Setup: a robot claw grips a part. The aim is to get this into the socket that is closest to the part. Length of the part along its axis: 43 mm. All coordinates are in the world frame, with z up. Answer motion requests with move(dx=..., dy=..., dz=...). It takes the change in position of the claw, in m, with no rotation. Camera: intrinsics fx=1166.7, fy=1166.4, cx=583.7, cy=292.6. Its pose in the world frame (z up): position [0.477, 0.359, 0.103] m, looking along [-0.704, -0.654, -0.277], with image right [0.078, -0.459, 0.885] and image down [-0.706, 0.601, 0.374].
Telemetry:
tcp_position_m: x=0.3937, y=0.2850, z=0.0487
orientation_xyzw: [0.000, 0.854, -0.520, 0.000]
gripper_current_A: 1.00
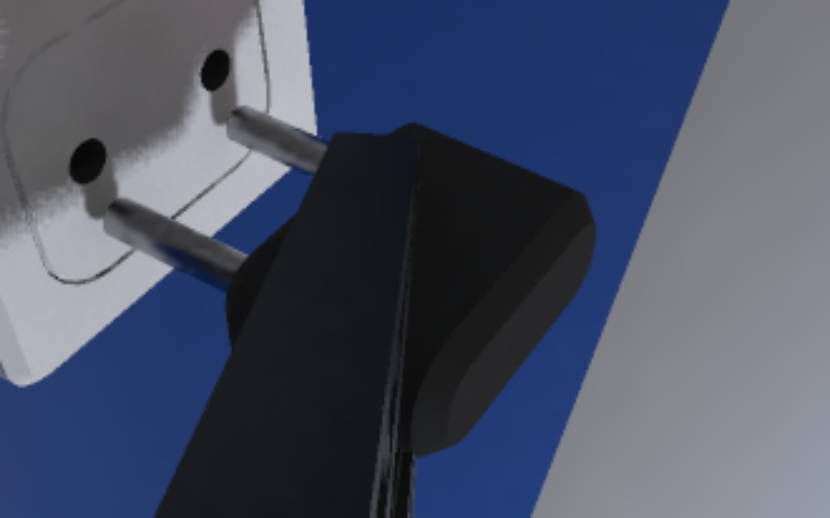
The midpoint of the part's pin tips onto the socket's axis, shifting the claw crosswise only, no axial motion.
move(dx=0.0066, dy=0.0003, dz=0.0000)
